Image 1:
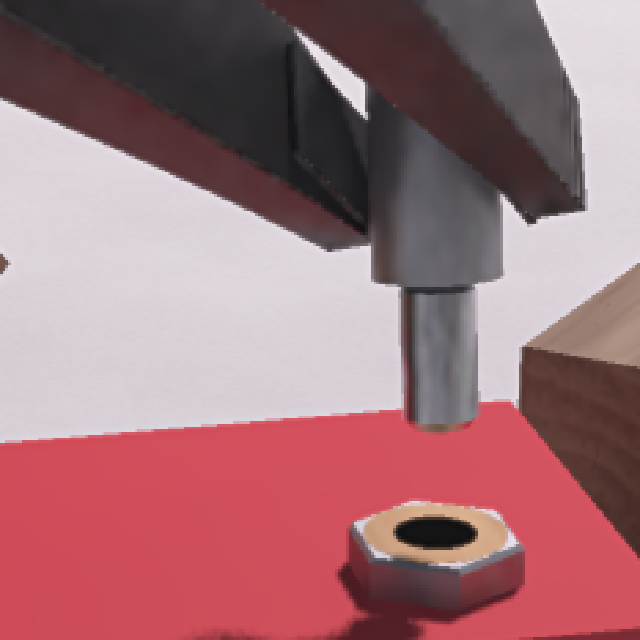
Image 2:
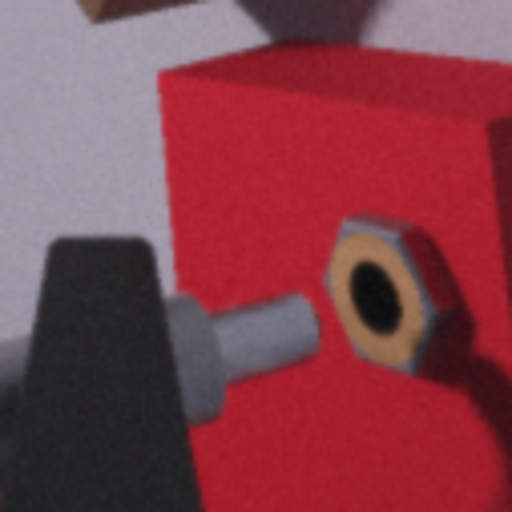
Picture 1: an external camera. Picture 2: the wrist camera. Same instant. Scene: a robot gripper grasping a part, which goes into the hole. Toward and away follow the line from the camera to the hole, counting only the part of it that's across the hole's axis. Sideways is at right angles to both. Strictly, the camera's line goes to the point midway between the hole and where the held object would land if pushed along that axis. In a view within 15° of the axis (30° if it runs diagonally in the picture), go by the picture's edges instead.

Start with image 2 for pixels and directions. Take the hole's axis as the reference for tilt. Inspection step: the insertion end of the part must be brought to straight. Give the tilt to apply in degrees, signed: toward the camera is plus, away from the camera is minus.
-10.0°
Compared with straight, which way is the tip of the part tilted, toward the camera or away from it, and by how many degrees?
Toward the camera, 10.0°
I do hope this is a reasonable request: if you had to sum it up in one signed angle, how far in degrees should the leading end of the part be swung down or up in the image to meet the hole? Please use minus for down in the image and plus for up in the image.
+5.0°
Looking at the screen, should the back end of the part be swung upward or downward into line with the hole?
downward
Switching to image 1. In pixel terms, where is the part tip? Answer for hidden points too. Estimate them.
[441, 428]
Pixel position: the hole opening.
[435, 533]
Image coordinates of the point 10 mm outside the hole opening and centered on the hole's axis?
[438, 406]
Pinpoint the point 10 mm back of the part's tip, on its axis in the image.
[437, 291]
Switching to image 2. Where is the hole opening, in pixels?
[375, 298]
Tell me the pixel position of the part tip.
[308, 323]
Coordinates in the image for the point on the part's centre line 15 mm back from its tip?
[152, 369]
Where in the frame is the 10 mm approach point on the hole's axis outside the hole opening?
[294, 332]
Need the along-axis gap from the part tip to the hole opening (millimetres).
8.3
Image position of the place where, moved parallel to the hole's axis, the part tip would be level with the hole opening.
[374, 295]
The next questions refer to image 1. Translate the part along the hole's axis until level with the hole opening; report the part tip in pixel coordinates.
[438, 532]
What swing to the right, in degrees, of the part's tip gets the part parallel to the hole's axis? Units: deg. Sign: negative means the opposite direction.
-2.8
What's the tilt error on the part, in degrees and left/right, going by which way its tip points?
2.8° right
